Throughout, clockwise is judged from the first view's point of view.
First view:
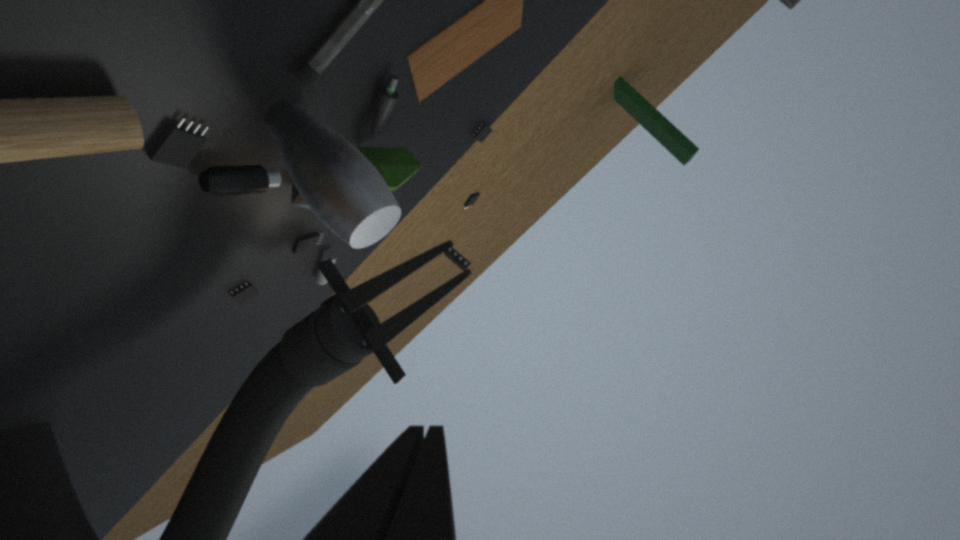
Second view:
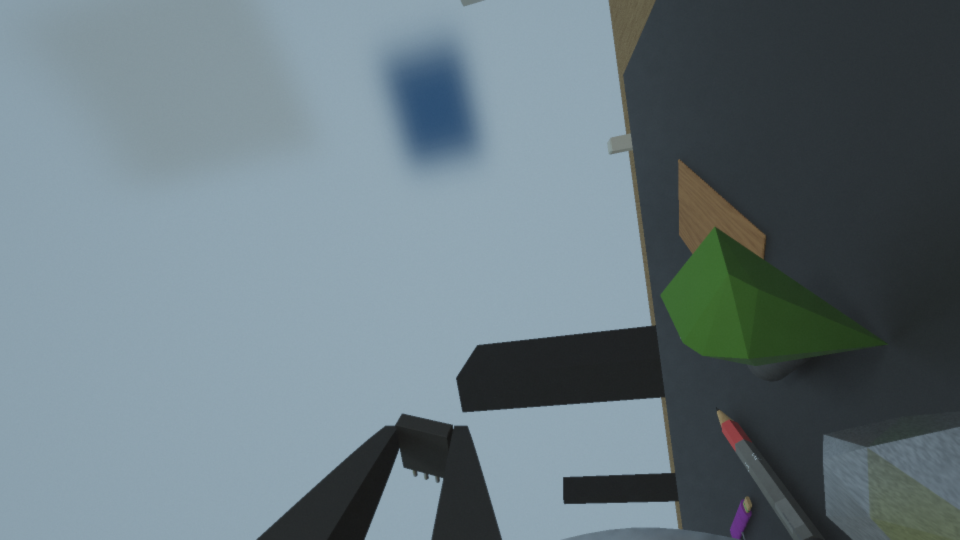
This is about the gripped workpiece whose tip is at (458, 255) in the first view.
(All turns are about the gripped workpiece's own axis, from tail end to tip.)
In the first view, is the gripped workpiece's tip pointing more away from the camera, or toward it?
toward
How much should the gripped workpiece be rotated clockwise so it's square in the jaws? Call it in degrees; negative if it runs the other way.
17.2
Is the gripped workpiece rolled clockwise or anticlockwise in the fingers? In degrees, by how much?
anticlockwise, 17.2°
